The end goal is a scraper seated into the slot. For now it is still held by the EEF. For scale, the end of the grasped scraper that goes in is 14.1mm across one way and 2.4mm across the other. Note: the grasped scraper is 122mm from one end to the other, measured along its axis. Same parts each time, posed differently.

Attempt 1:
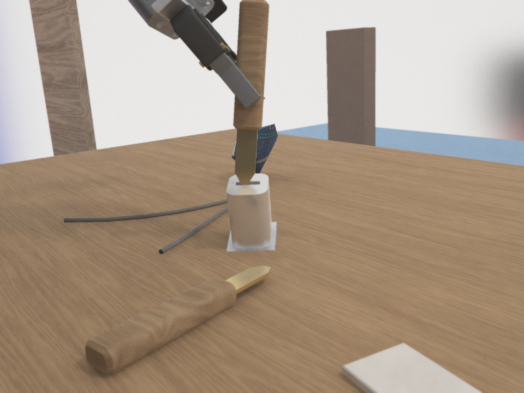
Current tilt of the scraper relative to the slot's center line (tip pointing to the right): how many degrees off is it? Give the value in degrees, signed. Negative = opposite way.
-8
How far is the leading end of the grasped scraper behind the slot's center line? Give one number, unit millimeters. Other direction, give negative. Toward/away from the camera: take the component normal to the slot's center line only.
-2
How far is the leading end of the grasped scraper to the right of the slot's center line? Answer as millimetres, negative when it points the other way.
-2
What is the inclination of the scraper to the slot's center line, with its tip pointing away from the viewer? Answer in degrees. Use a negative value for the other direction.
-19
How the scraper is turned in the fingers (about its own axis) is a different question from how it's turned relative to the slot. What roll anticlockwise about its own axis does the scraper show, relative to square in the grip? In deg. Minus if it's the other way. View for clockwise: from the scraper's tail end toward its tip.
3
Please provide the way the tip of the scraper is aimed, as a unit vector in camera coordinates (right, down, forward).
[-0.06, 0.99, 0.15]

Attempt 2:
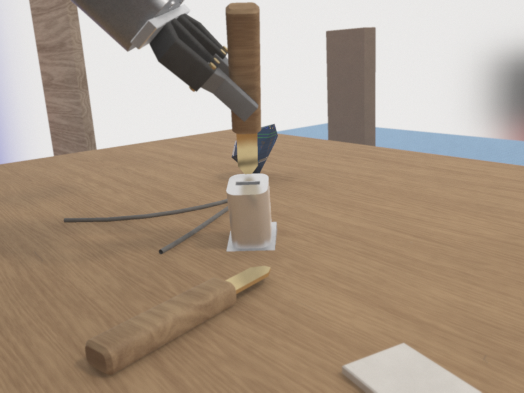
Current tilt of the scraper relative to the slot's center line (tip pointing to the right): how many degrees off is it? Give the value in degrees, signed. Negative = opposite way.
-2
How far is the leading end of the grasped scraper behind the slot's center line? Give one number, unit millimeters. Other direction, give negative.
12
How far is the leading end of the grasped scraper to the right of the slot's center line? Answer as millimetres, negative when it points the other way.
1
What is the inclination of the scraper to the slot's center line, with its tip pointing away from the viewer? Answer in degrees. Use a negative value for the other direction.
14
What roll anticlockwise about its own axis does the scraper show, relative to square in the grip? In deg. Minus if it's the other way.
6
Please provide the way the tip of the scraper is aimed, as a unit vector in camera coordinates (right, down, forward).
[0.01, 0.75, 0.66]

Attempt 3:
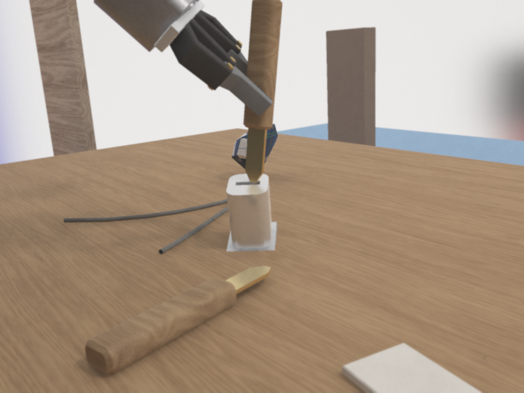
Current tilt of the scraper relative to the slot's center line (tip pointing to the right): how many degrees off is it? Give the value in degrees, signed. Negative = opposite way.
-9
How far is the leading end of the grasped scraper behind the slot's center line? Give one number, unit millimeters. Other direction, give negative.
-1
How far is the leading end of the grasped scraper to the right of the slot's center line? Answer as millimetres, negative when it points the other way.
4
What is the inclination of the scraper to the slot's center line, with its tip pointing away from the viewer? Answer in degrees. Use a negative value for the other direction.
-16
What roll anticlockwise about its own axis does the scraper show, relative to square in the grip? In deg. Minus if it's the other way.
-32
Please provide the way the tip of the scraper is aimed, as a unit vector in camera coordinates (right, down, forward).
[-0.08, 0.98, 0.20]

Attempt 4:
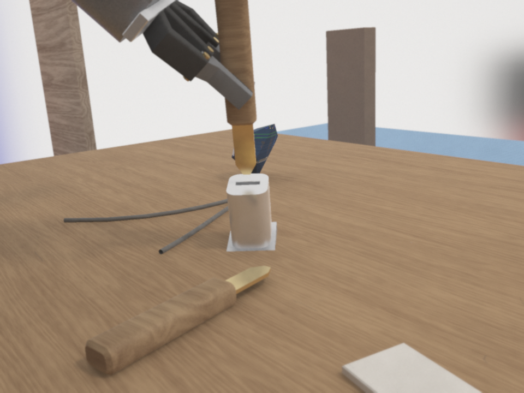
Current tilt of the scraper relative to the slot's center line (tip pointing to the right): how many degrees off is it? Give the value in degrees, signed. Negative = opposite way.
0
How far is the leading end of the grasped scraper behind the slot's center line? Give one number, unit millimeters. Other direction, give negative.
0
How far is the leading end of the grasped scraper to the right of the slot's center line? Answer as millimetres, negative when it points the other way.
0
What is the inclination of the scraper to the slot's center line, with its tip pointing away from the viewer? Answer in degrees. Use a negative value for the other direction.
0
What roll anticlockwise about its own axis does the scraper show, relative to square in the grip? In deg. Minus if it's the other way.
0
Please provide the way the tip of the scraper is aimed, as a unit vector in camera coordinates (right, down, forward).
[0.06, 0.88, 0.47]

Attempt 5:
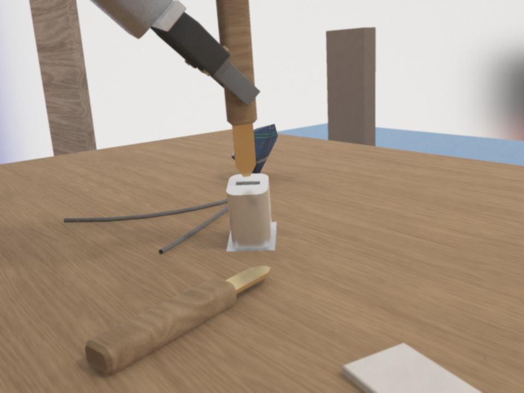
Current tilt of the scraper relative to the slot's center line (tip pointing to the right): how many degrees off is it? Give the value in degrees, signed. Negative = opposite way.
0
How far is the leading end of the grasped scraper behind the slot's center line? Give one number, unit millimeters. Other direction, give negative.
-2
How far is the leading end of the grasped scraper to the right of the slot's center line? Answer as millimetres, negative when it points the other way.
0
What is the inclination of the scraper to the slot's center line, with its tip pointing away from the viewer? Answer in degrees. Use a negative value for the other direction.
-6
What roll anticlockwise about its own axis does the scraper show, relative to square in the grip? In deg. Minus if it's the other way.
0
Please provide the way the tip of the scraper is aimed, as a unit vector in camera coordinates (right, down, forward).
[0.06, 0.93, 0.37]
